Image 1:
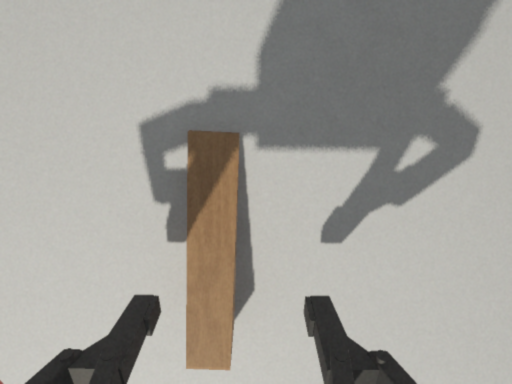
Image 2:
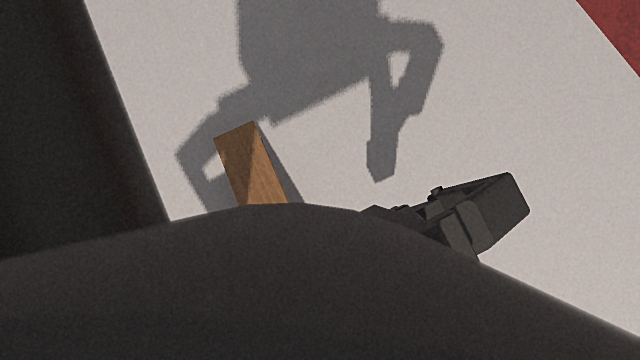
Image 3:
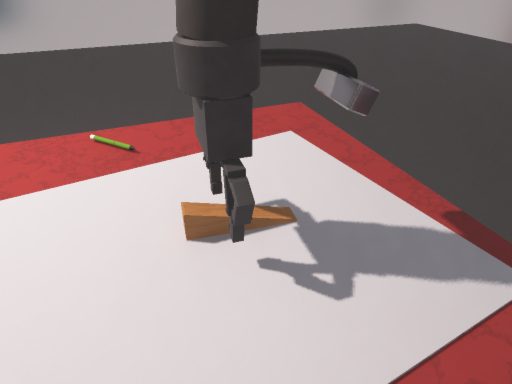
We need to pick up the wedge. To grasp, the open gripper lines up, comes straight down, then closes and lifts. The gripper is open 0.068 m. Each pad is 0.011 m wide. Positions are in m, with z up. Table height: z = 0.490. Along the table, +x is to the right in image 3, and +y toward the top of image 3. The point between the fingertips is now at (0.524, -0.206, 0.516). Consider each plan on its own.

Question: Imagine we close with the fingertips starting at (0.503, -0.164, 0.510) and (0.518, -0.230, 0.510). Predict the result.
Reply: It's held firmly, and lifts cleanly.

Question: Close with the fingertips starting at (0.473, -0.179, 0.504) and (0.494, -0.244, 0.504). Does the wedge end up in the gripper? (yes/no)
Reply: yes

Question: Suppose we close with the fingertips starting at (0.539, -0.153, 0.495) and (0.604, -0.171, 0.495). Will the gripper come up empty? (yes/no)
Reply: yes

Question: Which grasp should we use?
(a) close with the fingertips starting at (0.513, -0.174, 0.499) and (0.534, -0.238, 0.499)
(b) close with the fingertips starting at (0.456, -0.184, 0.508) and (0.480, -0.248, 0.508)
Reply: (a)

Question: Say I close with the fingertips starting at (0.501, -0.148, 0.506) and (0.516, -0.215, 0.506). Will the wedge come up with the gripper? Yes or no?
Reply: Yes

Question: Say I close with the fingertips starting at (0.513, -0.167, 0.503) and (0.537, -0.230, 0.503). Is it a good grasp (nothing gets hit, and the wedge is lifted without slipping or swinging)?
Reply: Yes

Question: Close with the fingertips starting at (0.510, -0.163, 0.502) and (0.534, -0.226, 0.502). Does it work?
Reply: Yes
